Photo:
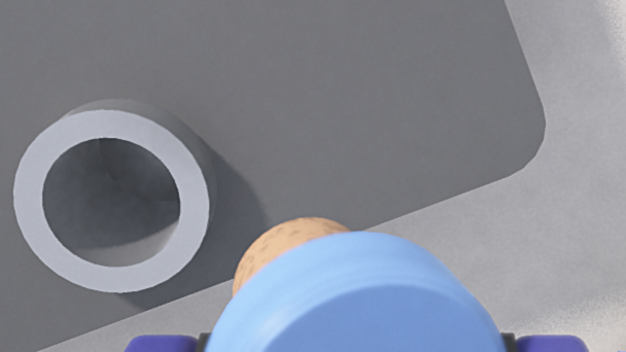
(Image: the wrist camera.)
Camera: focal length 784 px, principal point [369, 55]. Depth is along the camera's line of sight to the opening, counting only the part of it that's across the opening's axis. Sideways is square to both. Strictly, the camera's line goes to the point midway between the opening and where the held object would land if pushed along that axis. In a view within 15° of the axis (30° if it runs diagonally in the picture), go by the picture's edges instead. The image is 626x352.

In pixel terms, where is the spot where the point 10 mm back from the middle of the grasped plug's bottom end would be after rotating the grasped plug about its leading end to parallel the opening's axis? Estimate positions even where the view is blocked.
[295, 336]
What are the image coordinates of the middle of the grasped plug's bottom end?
[303, 284]
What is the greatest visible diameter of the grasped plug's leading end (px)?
145 px
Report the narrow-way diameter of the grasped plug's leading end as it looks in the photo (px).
125 px
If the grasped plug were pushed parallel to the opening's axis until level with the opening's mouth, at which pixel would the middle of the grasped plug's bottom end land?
[316, 205]
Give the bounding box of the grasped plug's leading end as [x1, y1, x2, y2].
[232, 218, 371, 350]
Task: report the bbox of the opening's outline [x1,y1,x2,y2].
[42, 137, 180, 267]
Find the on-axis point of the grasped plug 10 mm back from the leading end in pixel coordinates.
[327, 331]
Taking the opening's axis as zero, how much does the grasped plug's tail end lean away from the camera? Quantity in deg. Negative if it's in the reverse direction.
-9
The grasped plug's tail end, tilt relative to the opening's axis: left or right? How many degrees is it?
Right, 15°
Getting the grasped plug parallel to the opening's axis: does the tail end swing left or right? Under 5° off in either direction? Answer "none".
Left
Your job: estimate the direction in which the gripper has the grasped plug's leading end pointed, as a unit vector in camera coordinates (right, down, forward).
[-0.31, -0.18, 0.94]
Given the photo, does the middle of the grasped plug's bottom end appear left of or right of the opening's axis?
Right
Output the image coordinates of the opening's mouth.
[111, 203]
